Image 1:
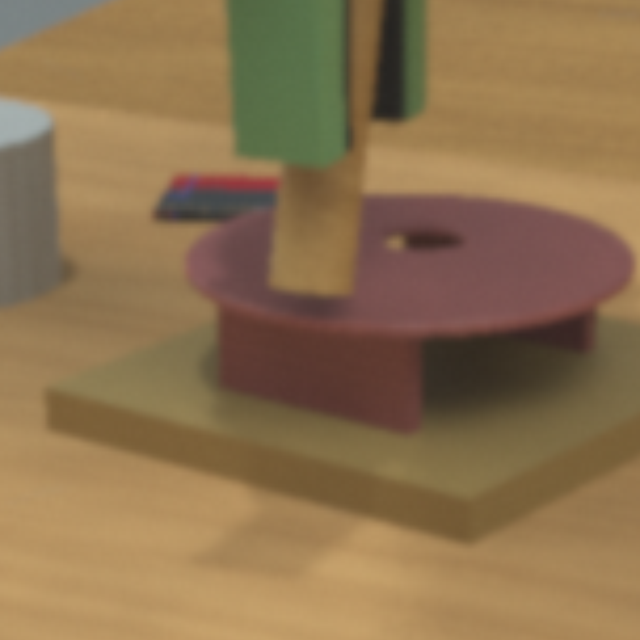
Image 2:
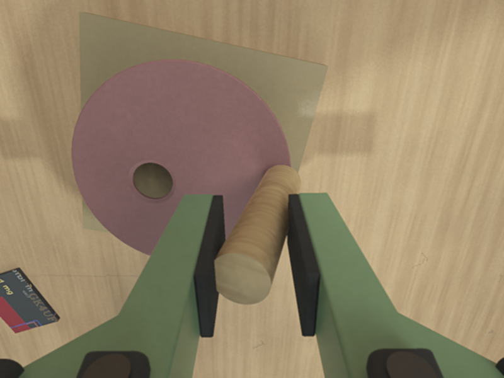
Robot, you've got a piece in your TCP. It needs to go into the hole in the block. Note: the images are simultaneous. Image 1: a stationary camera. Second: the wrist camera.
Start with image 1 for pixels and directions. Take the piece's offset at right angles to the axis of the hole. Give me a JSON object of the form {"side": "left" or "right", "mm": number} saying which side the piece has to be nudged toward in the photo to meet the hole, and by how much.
{"side": "right", "mm": 16.3}
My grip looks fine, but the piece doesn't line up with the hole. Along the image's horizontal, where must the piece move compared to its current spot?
To the right of it.
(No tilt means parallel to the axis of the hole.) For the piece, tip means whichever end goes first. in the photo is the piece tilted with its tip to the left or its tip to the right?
left
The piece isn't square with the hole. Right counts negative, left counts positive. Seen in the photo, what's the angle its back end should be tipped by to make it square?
6°
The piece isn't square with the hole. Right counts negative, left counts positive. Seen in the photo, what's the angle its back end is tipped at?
-6°
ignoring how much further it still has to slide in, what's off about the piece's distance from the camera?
it's too close
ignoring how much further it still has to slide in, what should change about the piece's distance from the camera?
make it farther
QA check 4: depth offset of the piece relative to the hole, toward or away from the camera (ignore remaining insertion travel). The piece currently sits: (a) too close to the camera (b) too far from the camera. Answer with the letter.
a
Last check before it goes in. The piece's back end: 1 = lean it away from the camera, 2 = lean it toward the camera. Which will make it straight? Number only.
2
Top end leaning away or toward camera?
away
